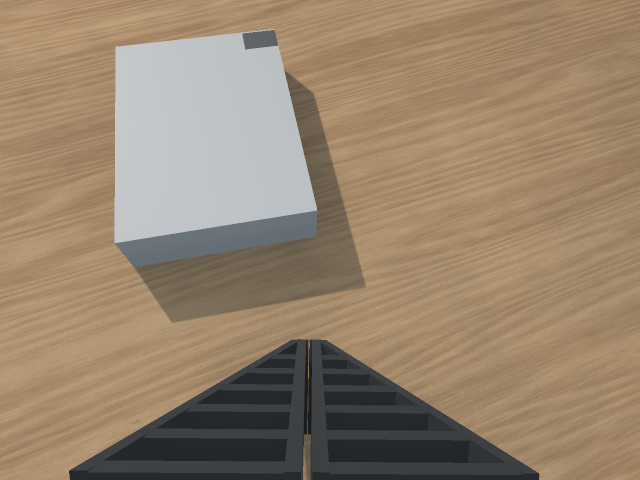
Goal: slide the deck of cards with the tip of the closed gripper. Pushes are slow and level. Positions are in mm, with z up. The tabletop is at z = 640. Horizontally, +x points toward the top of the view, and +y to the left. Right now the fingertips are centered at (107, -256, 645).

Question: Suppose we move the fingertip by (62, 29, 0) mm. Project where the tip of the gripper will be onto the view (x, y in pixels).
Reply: (227, 173)

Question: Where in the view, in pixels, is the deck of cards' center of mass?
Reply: (210, 136)

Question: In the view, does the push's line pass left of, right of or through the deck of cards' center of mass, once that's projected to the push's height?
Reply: Through it

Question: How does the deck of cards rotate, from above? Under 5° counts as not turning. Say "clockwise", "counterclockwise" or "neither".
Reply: neither
